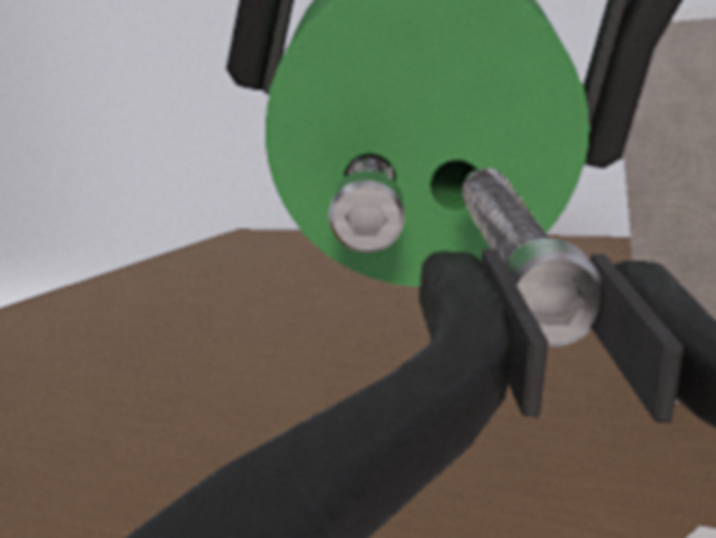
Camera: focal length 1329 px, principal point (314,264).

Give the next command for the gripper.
Swing the grasped screw's tail end 6 degrees left and 3 degrees farther from the camera, pivoting on its tip. Shift the grasped screw 3.6 mm left and 2.2 mm farther from the camera. Then guide it straight in.
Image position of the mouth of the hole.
(456,184)
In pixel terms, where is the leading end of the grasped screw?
(485,190)
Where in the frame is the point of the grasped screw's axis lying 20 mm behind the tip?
(511,231)
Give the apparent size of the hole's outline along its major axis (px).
53
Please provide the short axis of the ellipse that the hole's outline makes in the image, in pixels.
50
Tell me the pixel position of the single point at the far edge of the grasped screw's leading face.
(488,212)
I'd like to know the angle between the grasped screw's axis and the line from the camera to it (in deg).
16
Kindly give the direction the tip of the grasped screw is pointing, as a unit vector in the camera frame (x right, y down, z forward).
[-0.02, -0.28, 0.96]
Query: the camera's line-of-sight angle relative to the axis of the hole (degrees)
17
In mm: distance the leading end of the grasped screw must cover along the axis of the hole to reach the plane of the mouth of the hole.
11.6 mm
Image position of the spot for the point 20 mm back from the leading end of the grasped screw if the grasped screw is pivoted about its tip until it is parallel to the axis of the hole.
(495,242)
